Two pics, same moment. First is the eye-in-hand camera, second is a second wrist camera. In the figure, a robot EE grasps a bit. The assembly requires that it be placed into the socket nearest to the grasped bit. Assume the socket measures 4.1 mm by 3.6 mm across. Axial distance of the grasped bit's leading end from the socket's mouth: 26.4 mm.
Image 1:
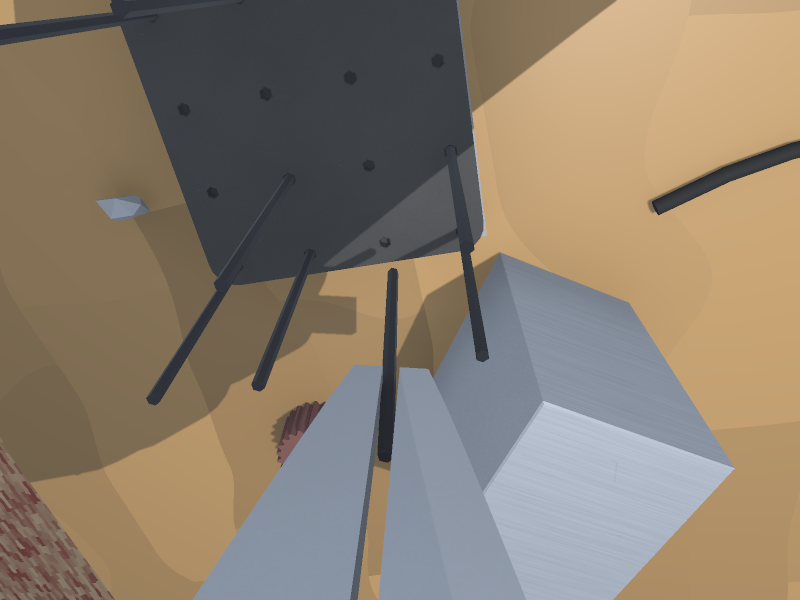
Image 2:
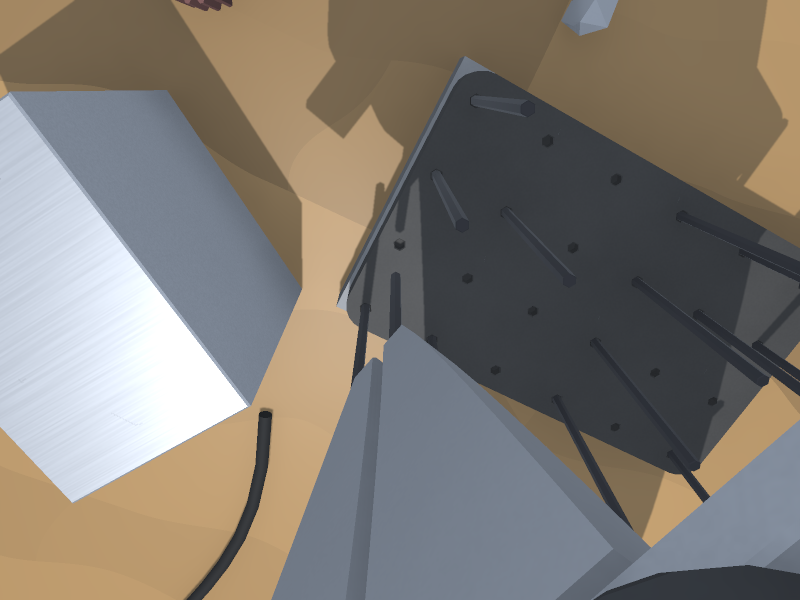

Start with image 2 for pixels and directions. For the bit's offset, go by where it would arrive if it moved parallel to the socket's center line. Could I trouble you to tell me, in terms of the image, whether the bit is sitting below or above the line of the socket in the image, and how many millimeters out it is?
Below, 3.9 mm
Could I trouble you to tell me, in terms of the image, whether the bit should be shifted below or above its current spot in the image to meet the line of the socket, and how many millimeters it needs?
Above, 3.9 mm
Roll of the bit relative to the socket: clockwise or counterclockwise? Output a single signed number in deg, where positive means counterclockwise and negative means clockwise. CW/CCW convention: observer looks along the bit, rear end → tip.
+3.6
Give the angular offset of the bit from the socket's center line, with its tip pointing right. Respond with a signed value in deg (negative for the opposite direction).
+0.6
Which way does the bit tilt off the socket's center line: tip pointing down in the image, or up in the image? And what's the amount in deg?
1.2 degrees up
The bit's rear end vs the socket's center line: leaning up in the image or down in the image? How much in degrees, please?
1.2 degrees down
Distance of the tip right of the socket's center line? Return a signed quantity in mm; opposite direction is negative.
-1.6
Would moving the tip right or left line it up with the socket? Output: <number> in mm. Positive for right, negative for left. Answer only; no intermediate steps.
+1.6
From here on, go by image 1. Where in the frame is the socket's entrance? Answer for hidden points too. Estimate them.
(384, 242)
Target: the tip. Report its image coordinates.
(393, 272)
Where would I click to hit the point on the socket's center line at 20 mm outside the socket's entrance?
(381, 266)
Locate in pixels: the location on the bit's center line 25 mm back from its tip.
(391, 310)
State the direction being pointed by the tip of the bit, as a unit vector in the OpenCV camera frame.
[0.01, -0.48, 0.88]
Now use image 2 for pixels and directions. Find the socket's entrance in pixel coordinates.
(399, 244)
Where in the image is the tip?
(395, 276)
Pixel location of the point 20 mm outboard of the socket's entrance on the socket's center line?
(400, 259)
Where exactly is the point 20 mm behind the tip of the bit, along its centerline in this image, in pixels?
(395, 298)
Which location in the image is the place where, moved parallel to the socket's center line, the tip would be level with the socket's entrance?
(395, 254)
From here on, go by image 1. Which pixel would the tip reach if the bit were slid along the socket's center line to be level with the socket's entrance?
(396, 240)
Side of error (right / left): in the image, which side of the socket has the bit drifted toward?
Right
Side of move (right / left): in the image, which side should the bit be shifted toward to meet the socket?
Left
